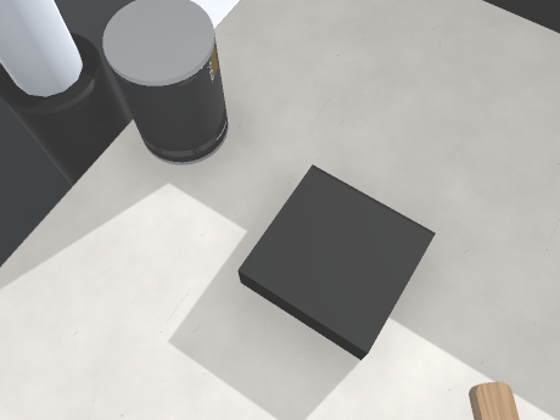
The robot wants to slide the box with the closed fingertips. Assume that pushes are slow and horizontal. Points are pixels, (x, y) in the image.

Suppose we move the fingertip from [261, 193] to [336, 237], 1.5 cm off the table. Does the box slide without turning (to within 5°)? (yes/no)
no
